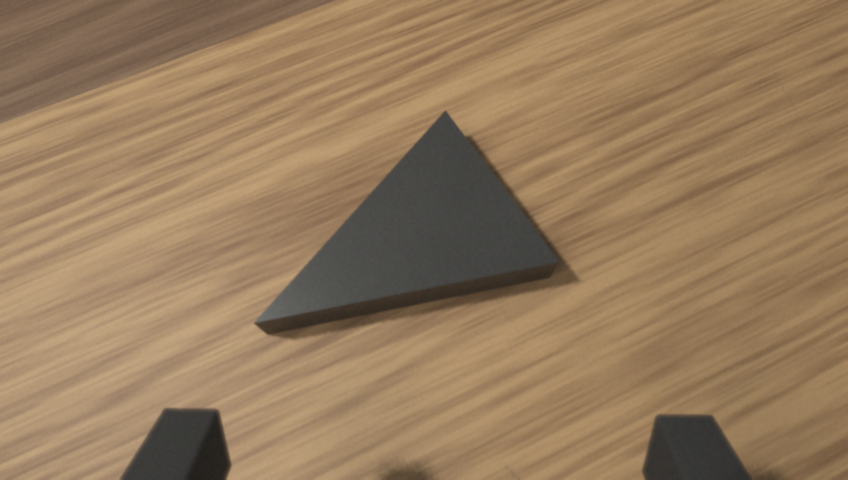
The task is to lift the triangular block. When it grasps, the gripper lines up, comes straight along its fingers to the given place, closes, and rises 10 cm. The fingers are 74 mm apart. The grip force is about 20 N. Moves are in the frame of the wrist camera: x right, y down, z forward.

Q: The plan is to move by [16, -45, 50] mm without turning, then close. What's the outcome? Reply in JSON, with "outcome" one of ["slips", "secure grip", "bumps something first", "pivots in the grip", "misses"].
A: {"outcome": "misses"}

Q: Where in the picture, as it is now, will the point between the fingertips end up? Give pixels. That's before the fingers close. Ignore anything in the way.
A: [491, 204]

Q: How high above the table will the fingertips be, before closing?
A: 22 mm

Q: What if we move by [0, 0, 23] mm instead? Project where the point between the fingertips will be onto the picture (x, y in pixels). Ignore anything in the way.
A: [433, 404]

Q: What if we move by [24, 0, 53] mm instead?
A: [521, 374]

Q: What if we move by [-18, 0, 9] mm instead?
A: [339, 425]
